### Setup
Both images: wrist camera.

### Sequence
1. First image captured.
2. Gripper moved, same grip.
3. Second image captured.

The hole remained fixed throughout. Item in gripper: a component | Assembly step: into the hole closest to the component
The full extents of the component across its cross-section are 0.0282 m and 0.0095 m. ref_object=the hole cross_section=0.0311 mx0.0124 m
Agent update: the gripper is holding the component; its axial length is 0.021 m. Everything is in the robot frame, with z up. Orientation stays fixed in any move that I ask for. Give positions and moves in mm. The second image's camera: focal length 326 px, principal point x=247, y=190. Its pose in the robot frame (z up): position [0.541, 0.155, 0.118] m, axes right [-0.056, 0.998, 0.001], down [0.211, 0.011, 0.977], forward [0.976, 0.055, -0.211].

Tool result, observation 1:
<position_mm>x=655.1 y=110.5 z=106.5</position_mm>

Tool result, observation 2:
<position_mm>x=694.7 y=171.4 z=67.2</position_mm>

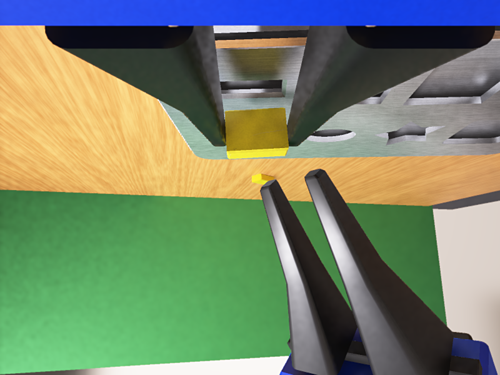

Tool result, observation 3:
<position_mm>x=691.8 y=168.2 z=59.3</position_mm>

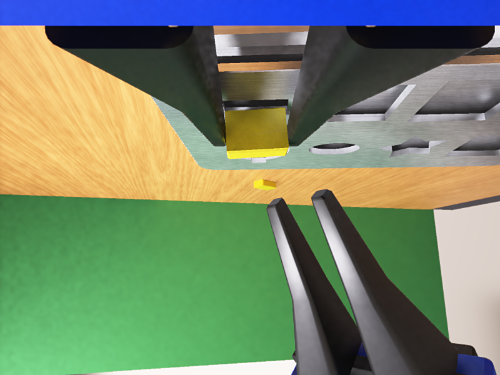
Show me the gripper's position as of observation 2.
x=694.7 y=171.4 z=67.2
